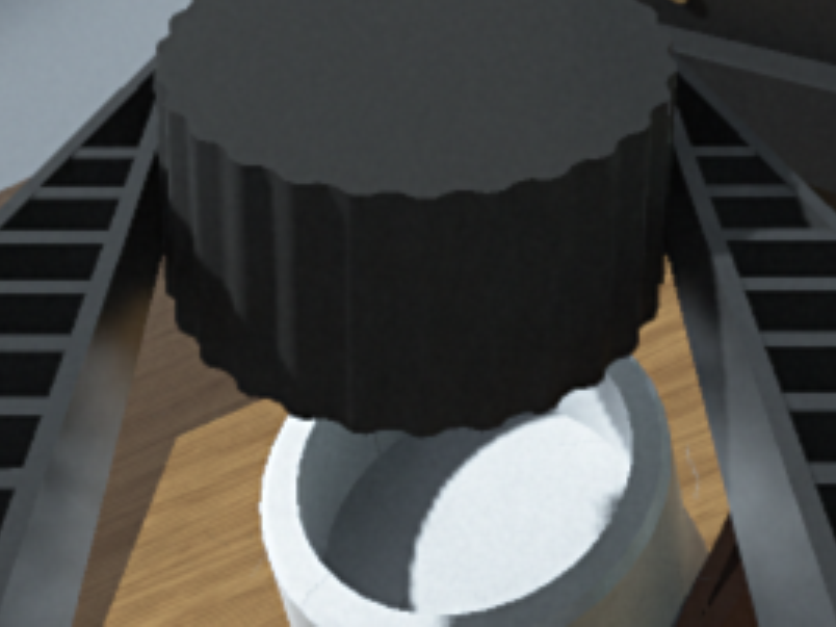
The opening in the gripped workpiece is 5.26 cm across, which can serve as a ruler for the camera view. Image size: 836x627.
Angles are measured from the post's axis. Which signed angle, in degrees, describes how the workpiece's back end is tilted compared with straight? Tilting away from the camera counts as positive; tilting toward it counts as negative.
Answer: +2°
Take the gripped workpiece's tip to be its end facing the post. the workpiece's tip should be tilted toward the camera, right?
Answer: no
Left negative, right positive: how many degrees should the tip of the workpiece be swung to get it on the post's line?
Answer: 12°
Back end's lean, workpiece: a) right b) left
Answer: a
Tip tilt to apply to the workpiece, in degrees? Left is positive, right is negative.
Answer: -12°
